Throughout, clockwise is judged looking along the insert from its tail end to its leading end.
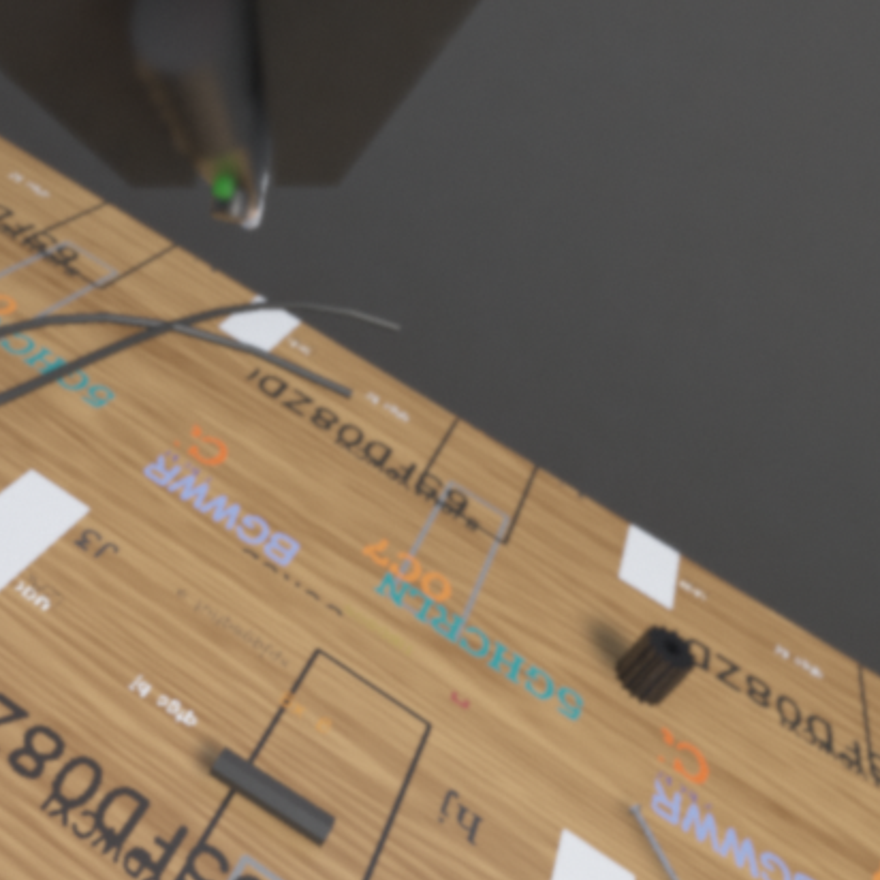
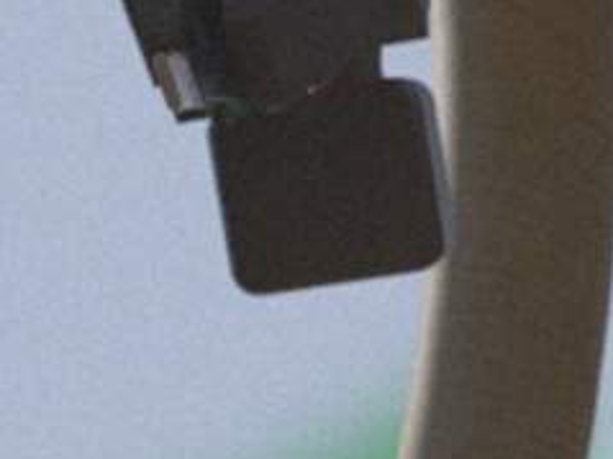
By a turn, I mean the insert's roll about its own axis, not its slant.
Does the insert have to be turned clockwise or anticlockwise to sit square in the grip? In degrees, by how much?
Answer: Anticlockwise, 10 deg
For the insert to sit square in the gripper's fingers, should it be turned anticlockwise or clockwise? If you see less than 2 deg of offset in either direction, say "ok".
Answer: Anticlockwise
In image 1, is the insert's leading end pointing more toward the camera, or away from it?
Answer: Away
